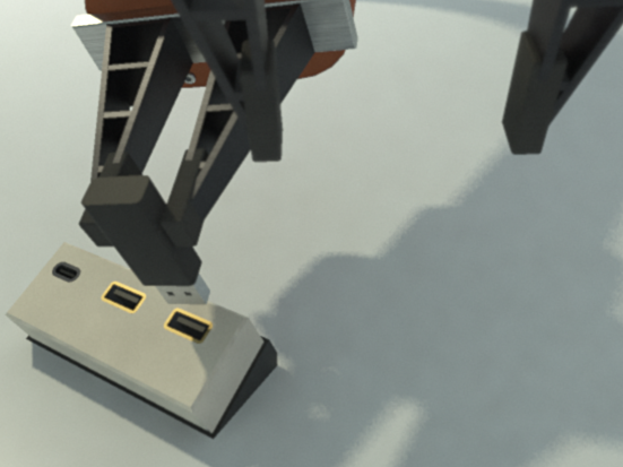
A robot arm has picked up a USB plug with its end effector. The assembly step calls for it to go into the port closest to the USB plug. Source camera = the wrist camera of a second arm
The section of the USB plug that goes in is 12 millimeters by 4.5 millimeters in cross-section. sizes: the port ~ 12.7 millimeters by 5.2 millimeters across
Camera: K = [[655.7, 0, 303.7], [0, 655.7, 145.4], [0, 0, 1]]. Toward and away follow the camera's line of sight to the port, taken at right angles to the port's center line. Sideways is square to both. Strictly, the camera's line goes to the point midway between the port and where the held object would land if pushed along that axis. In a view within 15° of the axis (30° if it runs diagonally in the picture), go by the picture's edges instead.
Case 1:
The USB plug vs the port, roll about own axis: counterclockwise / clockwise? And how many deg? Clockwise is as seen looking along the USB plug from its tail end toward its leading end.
counterclockwise, 20°
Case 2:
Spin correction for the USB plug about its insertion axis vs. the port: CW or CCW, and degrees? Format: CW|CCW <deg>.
CW 20
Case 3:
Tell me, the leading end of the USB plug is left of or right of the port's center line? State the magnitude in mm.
right, 5 mm
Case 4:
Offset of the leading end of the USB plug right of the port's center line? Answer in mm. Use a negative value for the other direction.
5
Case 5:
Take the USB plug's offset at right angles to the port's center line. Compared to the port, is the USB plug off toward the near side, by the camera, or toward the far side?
Toward the far side, 1 mm.
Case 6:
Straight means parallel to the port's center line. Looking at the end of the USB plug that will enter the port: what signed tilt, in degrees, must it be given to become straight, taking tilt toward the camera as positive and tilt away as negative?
-3°
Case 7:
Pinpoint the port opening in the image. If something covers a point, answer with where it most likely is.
(188, 325)
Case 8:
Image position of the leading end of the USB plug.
(189, 297)
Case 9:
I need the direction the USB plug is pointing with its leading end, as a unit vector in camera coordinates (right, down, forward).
[0.25, 0.69, 0.68]
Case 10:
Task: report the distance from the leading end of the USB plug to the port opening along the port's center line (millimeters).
8 mm
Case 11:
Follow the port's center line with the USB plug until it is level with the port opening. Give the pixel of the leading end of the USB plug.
(199, 311)
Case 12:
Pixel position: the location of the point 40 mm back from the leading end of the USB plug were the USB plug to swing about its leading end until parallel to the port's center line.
(128, 214)
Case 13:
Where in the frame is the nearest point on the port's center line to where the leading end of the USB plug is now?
(177, 312)
